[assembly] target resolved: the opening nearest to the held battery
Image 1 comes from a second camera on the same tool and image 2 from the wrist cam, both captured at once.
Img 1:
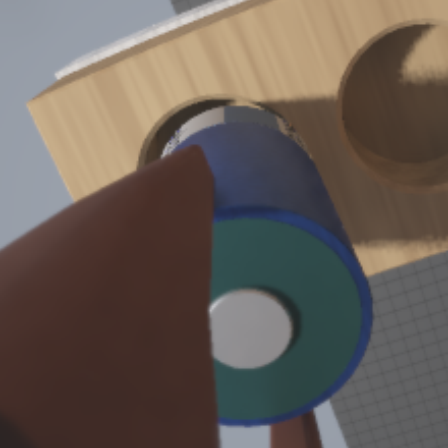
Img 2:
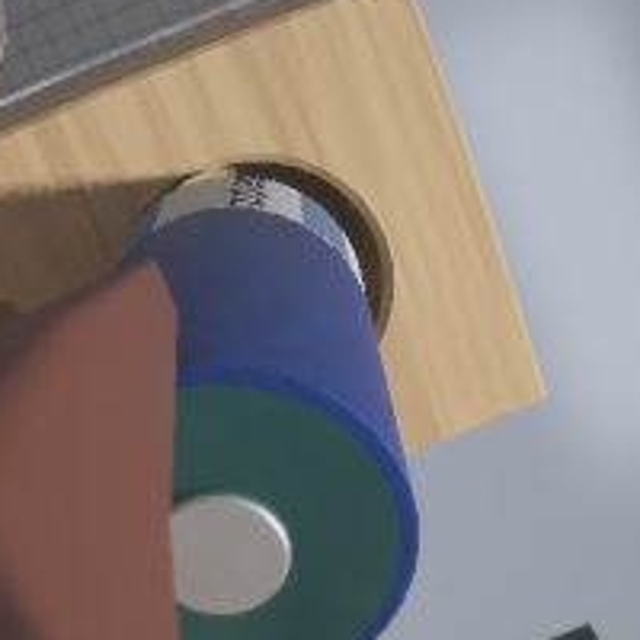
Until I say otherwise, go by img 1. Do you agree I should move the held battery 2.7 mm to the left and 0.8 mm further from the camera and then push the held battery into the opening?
Not yet. Tilt the held battery's tail end 4.9° to the left and 4.5° further from the camera, pivoting on its leading end. Then make that move, and slide it straight in.
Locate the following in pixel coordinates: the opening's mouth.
[223, 180]
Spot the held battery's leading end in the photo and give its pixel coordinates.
[236, 182]
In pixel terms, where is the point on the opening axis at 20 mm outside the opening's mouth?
[213, 218]
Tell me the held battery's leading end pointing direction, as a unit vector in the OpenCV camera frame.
[-0.03, -0.36, 0.93]
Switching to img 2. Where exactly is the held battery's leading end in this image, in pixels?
[236, 297]
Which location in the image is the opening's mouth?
[256, 291]
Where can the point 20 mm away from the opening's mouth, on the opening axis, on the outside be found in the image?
[273, 339]
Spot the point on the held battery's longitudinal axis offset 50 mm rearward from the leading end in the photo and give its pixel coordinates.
[223, 484]
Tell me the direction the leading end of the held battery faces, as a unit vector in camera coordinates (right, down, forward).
[0.03, -0.41, 0.91]
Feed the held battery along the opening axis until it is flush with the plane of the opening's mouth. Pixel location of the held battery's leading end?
[235, 293]
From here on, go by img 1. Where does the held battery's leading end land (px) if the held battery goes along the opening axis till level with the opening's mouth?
[236, 179]
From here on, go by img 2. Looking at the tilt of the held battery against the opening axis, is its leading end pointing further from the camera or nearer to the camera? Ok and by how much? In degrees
Nearer, 1.4°
